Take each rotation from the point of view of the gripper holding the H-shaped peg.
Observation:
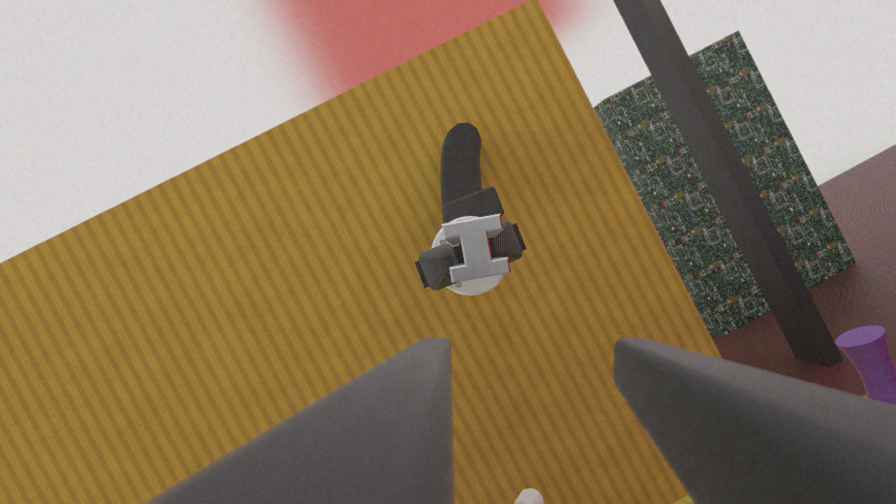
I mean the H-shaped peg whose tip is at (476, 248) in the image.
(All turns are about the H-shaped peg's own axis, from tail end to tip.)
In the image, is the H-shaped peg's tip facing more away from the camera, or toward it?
toward
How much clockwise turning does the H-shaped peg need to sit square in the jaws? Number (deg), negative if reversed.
11
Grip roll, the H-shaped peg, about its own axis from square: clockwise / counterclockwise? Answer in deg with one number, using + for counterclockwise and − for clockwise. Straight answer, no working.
11
